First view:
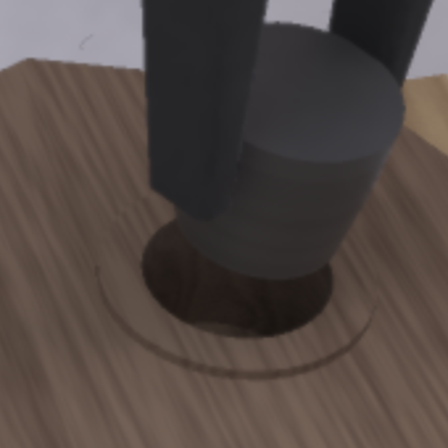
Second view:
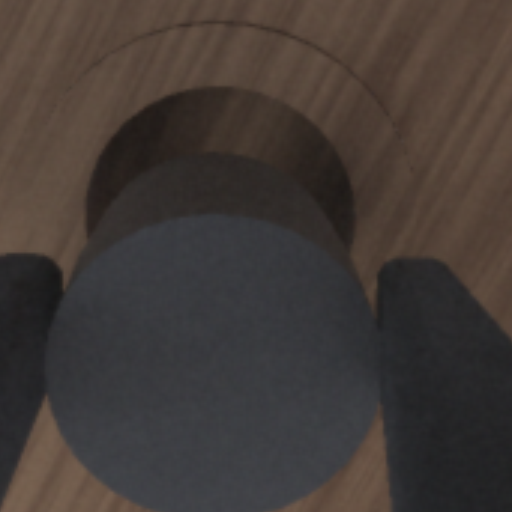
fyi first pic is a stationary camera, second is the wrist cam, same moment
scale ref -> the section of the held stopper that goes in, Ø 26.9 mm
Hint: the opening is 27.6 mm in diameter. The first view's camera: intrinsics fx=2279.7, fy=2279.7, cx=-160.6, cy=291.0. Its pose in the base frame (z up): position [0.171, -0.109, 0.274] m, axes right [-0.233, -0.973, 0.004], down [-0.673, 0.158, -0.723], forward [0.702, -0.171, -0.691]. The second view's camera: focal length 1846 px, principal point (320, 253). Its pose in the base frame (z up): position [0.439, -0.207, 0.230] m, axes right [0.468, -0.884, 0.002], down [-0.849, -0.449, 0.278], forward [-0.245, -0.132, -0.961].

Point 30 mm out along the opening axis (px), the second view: (202, 309)
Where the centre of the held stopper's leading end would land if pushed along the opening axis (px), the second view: (220, 236)
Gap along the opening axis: 0.011 m
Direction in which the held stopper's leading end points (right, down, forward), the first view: [-0.10, 0.70, 0.71]
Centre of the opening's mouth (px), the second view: (220, 218)
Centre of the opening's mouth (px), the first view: (237, 271)
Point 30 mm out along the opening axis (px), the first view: (264, 109)
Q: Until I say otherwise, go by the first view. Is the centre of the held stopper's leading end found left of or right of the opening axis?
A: Right
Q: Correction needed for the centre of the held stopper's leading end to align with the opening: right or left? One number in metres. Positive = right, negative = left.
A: -0.002
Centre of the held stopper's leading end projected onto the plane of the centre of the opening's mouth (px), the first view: (247, 278)
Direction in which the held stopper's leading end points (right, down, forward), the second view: [-0.05, -0.36, 0.93]
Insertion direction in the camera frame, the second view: [0.00, -0.28, 0.96]
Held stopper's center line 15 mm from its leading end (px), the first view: (283, 139)
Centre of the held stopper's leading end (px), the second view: (214, 268)
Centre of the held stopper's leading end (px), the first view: (257, 219)
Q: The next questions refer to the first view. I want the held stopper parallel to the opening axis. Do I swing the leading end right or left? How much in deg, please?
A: 6° right
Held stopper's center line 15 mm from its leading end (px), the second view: (214, 330)
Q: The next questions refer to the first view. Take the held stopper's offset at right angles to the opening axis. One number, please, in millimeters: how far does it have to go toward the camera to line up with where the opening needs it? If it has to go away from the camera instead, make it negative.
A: -1 mm
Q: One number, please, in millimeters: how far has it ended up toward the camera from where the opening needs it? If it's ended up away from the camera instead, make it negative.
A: +1 mm
